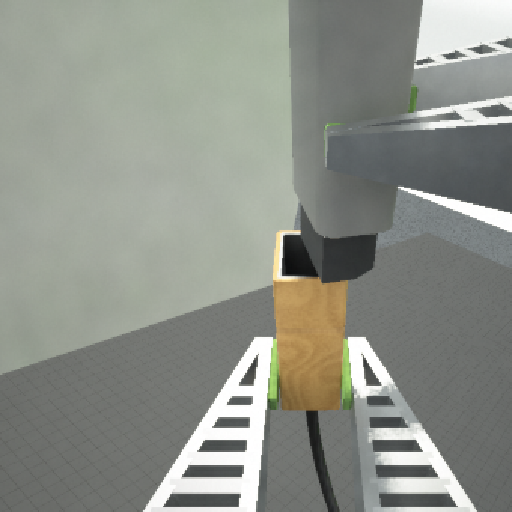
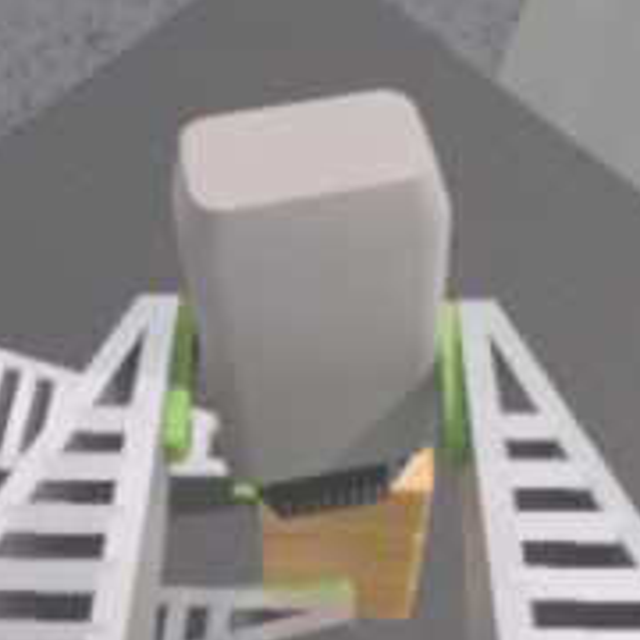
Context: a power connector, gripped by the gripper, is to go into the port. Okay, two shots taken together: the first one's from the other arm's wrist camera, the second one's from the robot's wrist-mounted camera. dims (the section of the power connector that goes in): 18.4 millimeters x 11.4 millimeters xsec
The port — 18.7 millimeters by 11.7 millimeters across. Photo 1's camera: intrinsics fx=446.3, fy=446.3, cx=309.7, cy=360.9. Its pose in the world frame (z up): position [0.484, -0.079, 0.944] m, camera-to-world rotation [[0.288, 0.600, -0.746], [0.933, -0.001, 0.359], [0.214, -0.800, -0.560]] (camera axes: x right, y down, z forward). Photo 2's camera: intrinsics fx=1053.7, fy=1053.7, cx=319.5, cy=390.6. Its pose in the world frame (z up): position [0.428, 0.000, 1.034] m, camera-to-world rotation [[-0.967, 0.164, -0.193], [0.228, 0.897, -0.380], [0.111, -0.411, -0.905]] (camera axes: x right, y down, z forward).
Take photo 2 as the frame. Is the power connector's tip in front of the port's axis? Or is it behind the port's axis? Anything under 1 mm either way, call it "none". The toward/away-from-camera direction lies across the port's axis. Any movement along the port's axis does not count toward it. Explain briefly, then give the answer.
Photo 2: leading end at (326,473), port at (345,439)
Photo 1: leading end at (337,256), port at (309,253)
Let g be the gap along the axis, d the offset away from photo 2's camera, and s the offset to the right in photo 2
s ≈ -2.3 mm
In photo 2 it looks -4.4 mm out along the axis: 0.57 g + 0.82 d + 0.01 s = -4.4
In photo 1 it looks -0.5 mm out along the axis: 0.89 g + 0.47 s = -0.5
Solving: g = 0.7 mm, d = -5.8 mm
Final answer: In front
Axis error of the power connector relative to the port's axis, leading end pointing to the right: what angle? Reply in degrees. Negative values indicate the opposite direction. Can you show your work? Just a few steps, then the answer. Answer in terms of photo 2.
Leading end at (326,473)
50 mm back along its center line: (306,162)
If it were straight, that would be at (336,162)
The difference has a component of 29.7 px to the left
At about 11.45 px/mm, that's 29.7 / 11.45 = 2.6 mm
Its back end leans asin(2.6 / 50) = 3° that way, so its leading end points to the right
Final answer: 3
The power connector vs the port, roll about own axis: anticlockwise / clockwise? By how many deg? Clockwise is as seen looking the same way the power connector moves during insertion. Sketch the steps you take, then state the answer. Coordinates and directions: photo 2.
Across its leading end, its midline runs from (253,487) to (397,460)
Matched to the port, that would run from (252,473) to (399,473)
So it's rolled about 13° anticlockwise
Final answer: Anticlockwise, 13 degrees
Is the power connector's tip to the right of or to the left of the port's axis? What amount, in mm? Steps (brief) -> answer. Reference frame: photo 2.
Leading end at (326,473), port at (345,439)
Gap along the axis ≈ 0.7 mm
Pushed straight in, it lands at (325,476)
Its miss has a component of 18.2 px to the left
Scale that way ≈ 7.87 px/mm
Offset = 18.2 / 7.87 = 2.3 mm
Final answer: Left, 2.3 mm
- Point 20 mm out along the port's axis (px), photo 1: (309,153)
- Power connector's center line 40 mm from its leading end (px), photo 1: (348,12)
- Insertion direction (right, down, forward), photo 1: [0.00, 0.75, 0.66]
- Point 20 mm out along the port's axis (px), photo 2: (351,339)
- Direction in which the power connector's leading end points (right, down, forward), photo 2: [0.04, 0.61, 0.79]
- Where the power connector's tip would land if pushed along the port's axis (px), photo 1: (337,258)
